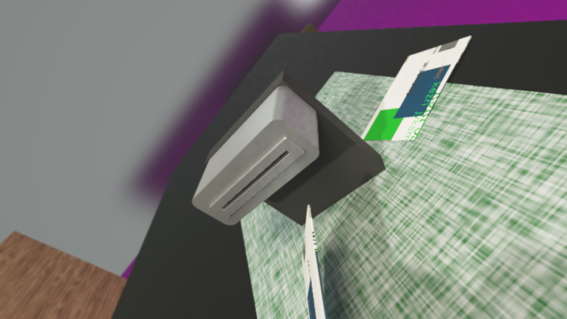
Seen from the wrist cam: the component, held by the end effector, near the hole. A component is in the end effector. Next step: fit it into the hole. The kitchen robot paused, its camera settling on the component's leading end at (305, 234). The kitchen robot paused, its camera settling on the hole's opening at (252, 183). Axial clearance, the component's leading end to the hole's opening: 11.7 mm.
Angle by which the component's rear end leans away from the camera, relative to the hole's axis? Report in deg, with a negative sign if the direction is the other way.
7

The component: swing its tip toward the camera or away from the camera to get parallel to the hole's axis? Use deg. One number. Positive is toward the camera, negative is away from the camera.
-7

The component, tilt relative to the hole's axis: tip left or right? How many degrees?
Left, 8°

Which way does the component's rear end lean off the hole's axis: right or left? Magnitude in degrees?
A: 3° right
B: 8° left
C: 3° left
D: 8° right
D

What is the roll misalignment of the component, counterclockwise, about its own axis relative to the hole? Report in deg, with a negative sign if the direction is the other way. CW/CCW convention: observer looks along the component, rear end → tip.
41

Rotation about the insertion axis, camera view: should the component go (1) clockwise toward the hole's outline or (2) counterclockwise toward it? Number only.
1

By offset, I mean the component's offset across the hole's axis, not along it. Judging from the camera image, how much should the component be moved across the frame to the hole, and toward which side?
30.3 mm toward the left

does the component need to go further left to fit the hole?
yes

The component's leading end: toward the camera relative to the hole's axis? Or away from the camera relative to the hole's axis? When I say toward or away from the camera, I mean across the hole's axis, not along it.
Away

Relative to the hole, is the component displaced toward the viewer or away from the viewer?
Away from the viewer

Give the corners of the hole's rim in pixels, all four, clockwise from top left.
(221, 208), (285, 150), (289, 153), (224, 209)

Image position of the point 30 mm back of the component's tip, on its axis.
(313, 292)

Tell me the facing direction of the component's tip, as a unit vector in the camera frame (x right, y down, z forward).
[-0.07, -0.71, 0.71]

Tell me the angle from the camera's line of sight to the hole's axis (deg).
43°

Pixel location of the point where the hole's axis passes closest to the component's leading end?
(249, 198)

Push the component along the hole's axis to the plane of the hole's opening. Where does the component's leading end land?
(305, 218)

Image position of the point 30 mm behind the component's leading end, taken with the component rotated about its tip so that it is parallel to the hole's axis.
(305, 288)
